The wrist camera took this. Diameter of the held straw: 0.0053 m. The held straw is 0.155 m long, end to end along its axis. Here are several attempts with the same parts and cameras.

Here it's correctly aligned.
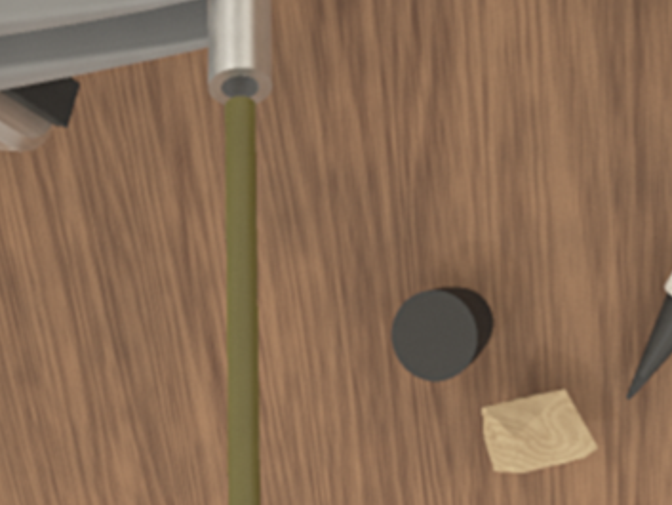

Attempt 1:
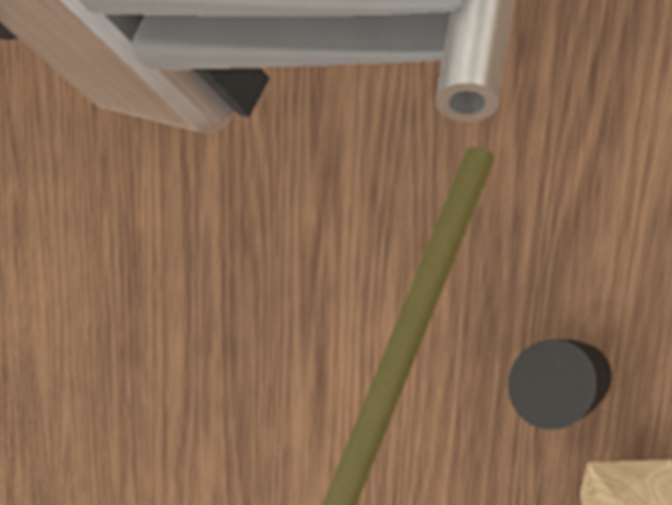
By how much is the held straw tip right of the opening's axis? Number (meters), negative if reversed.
0.0036
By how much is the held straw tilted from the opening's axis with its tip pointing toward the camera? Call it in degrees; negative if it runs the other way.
-3
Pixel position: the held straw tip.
(479, 156)
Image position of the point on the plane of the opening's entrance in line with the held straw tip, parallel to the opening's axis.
(489, 94)

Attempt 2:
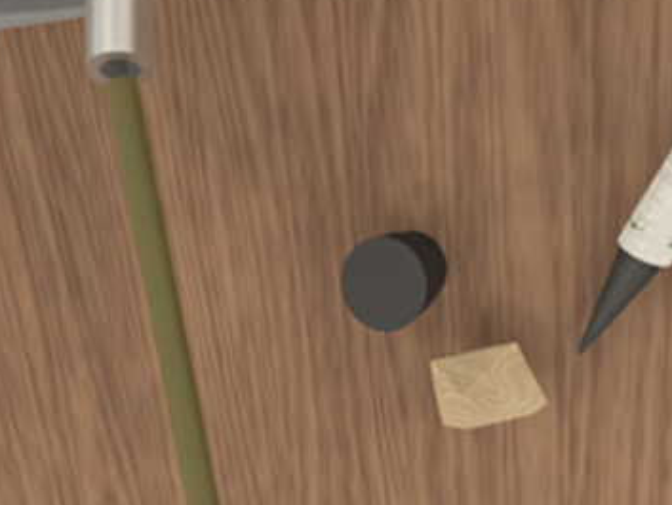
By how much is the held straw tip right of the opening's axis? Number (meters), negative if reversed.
0.0002
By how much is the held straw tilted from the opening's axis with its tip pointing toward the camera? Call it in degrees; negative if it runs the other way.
-1
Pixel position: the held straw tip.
(121, 85)
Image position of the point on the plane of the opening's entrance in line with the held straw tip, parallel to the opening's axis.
(121, 74)

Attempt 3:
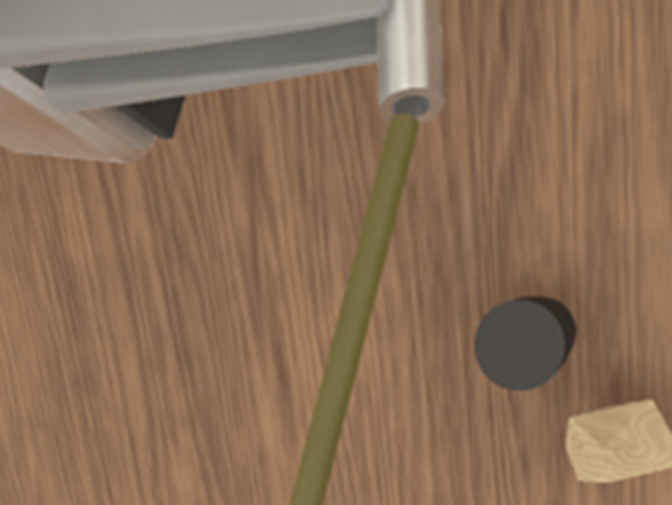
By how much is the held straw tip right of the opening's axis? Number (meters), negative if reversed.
-0.0012
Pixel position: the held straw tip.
(404, 123)
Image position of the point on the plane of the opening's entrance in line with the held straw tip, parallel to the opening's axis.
(403, 104)

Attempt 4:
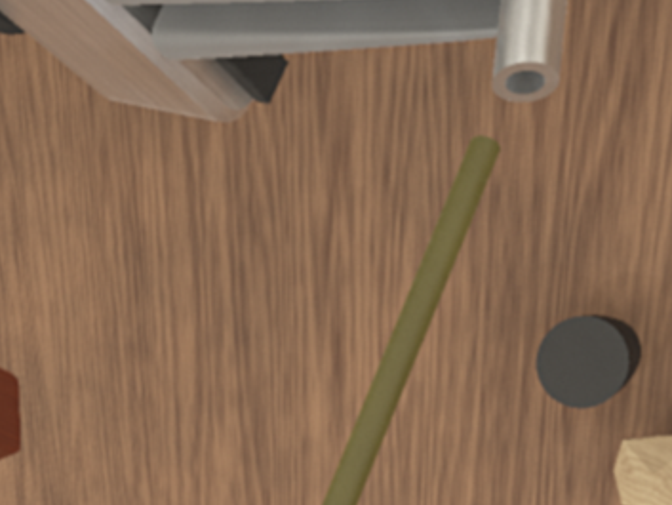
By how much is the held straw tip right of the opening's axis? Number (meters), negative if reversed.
-0.0055
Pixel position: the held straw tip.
(485, 146)
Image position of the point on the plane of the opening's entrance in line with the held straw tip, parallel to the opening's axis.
(492, 78)

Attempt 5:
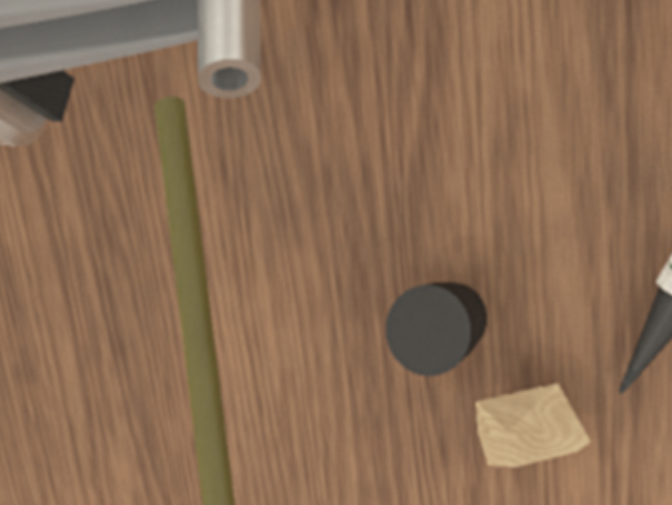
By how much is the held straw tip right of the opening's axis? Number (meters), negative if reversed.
-0.0103
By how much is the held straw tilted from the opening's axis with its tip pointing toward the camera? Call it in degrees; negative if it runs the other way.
1
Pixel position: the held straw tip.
(169, 105)
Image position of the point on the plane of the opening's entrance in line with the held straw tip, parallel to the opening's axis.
(169, 71)
